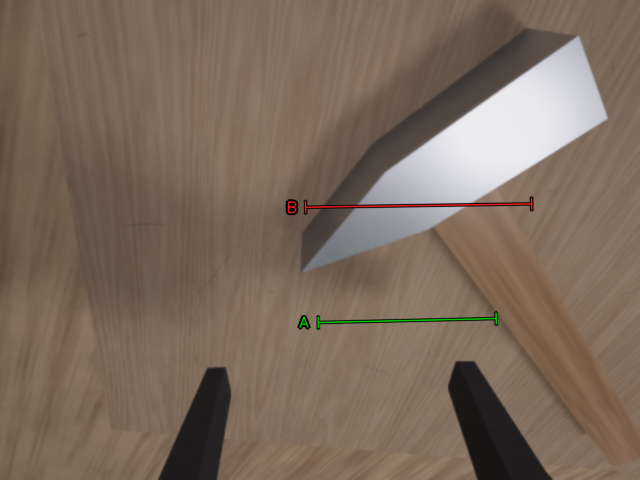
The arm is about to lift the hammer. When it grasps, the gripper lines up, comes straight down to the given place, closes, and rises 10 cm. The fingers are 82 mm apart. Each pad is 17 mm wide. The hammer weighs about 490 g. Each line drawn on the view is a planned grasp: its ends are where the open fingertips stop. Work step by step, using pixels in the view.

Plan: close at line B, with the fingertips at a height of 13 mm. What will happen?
Open fingertips: (305, 207) and (531, 203)
Way in: clear.
The fingers overlap it by 14 mm from their tips.
They meet a corner or a slope.
That's too steep for friction to hold.
Answer: It slips out of the fingers as they lift.
